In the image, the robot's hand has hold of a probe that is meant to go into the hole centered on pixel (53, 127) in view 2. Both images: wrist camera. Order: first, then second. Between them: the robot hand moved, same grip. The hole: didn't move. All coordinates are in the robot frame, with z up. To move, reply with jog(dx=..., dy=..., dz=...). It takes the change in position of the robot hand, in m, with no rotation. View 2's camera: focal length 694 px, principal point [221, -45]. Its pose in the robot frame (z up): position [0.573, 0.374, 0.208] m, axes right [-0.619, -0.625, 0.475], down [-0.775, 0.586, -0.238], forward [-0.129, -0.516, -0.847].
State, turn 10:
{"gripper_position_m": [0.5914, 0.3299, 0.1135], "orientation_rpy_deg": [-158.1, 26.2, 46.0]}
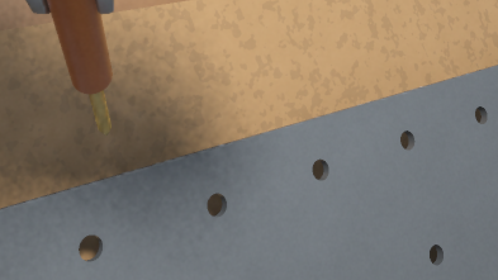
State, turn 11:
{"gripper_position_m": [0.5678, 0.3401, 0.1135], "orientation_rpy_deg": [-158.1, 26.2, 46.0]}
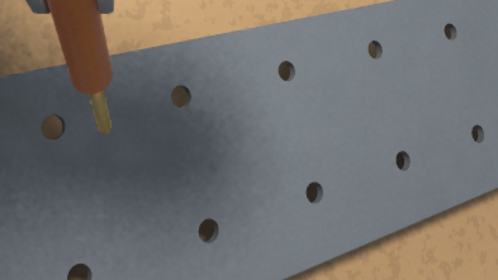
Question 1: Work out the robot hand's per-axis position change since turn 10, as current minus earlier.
[-0.0236, 0.0102, 0.0000]
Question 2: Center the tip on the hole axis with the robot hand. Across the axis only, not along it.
jog(dx=0.0056, dy=0.0032, dz=0.0000)
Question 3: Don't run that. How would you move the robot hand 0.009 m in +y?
jog(dx=0.0000, dy=0.0090, dz=0.0000)
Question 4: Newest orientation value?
[-158.1, 26.2, 46.0]
